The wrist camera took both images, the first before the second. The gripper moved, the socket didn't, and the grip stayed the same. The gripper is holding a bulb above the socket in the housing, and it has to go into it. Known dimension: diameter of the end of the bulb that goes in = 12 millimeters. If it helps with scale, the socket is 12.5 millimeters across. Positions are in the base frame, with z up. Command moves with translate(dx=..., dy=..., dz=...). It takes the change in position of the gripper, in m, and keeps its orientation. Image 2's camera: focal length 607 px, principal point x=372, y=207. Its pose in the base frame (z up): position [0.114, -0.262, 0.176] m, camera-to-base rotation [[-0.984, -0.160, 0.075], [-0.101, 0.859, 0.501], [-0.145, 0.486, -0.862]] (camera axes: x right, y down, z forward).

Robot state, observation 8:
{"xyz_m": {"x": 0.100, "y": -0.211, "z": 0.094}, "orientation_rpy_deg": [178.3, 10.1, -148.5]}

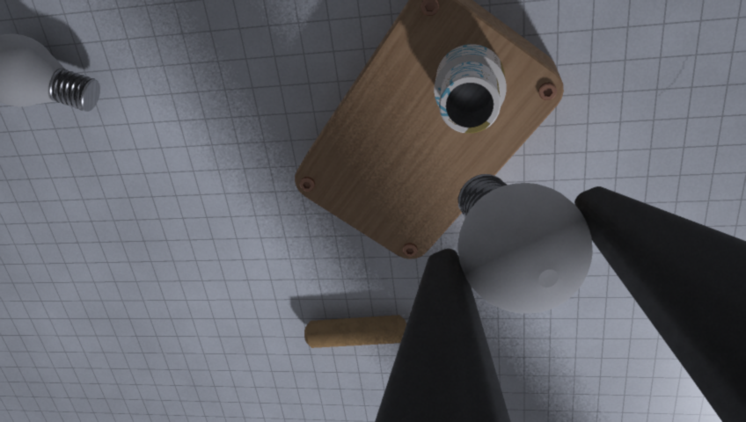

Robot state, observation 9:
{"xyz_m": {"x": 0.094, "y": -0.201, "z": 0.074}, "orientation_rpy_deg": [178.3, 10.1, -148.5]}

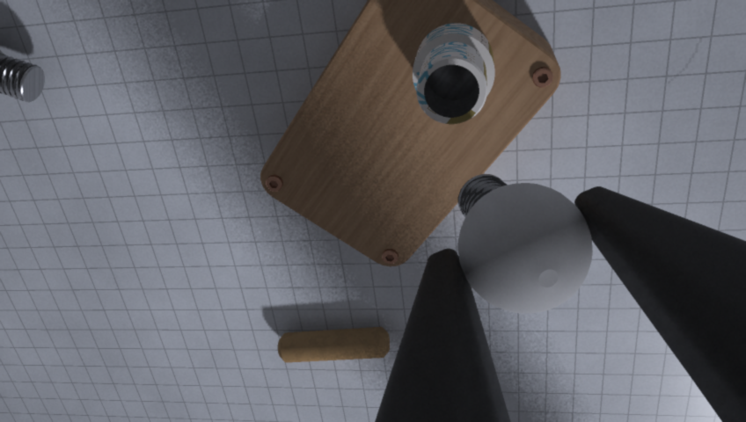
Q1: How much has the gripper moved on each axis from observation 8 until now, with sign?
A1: {"x": -0.006, "y": 0.010, "z": -0.020}

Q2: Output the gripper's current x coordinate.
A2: 0.094 m

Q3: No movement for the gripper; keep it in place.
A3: translate(dx=0.000, dy=0.000, dz=0.000)

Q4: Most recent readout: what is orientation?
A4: [178.3, 10.1, -148.5]
